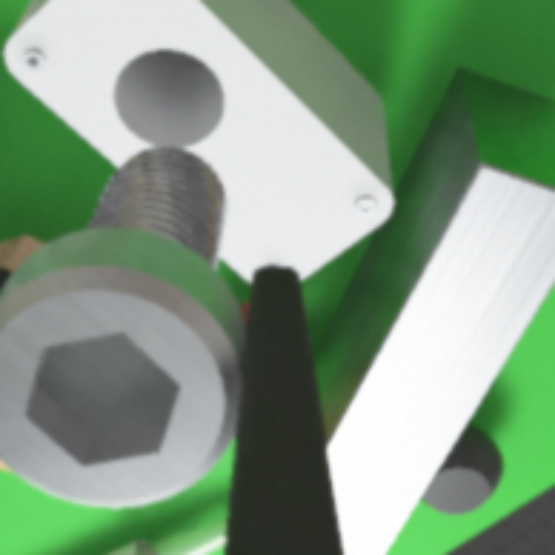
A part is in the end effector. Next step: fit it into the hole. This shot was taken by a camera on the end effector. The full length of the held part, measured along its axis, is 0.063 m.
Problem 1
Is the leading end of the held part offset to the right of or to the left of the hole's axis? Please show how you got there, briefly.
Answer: Tip at (168, 200), hole at (169, 100)
Gap along the axis ≈ 29.4 mm
Pushed straight in, it lands at (186, 115)
Its miss has a component of 20.6 px right
Scale that way ≈ 5.44 px/mm
Offset = 20.6 / 5.44 = 3.8 mm
Final answer: Right

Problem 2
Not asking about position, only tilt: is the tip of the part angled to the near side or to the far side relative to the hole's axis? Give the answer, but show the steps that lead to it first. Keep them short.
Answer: If it were straight, the part would be seen about 33° from end-on
It's seen about 22° from end-on
Its tail end leans 33 - 22 = 11° to the near side, so its tip points to the far side
Final answer: Far side

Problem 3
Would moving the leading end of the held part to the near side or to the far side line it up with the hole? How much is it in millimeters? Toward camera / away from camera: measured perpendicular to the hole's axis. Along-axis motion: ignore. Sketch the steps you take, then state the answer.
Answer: Tip at (168, 200), hole at (169, 100)
Gap along the axis ≈ 29.4 mm
Pushed straight in, it lands at (186, 115)
Its miss has a component of 10.8 px to the far side
Scale that way ≈ 4.73 px/mm
Offset = 10.8 / 4.73 = 2.3 mm
Final answer: Near side, 2.3 mm
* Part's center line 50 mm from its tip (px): (121, 343)
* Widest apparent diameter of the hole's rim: 113 px
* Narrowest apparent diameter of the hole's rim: 98 px
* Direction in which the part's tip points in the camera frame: [-0.02, -0.36, 0.93]
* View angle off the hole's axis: 28°
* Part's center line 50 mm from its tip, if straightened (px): (121, 413)
